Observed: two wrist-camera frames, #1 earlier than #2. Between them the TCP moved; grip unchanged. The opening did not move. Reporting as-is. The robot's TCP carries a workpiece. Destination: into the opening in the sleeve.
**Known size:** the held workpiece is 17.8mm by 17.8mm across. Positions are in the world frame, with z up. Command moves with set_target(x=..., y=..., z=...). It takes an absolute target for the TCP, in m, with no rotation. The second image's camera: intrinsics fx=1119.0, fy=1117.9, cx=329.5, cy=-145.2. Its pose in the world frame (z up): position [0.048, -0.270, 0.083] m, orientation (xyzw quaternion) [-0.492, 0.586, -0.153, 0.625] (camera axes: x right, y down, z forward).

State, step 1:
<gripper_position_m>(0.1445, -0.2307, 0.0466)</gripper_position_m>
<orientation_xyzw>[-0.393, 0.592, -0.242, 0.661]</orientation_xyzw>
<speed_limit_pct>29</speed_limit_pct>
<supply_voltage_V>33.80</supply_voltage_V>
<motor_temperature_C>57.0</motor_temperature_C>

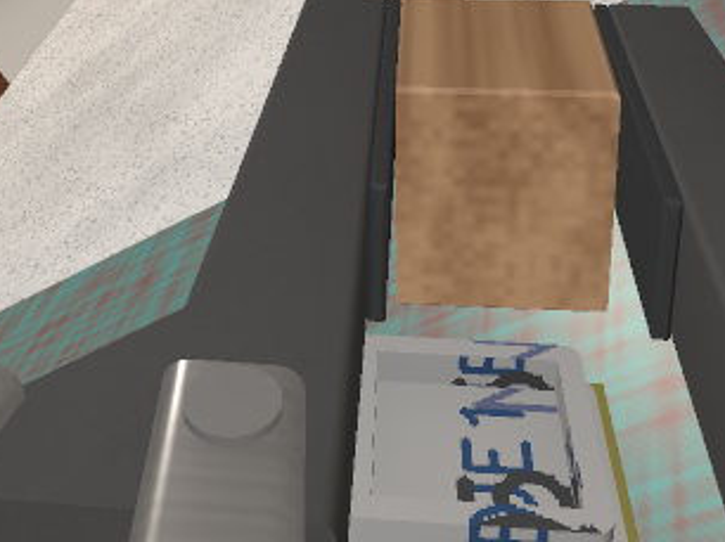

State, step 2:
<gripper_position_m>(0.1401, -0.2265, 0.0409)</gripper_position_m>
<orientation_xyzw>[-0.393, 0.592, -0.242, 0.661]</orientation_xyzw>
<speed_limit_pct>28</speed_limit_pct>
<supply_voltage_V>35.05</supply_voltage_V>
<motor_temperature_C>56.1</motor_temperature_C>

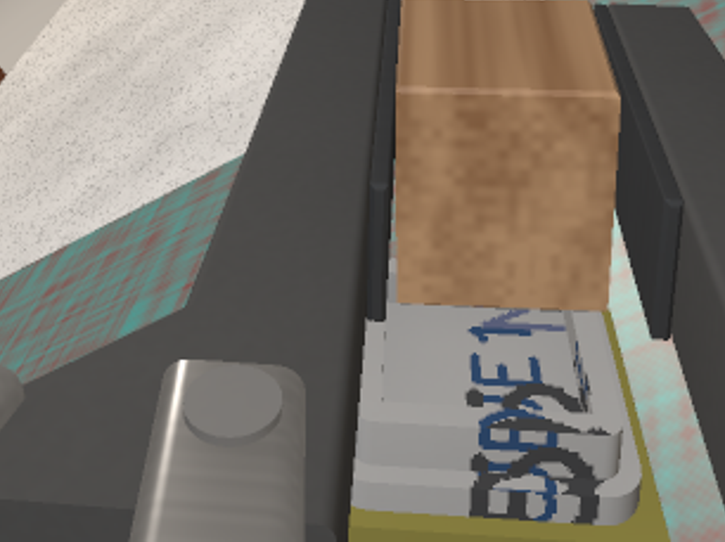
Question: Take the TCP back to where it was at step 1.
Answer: set_target(x=0.1445, y=-0.2307, z=0.0466)

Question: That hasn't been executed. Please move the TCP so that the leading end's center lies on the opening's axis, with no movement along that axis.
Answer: set_target(x=0.1463, y=-0.2247, z=0.0411)
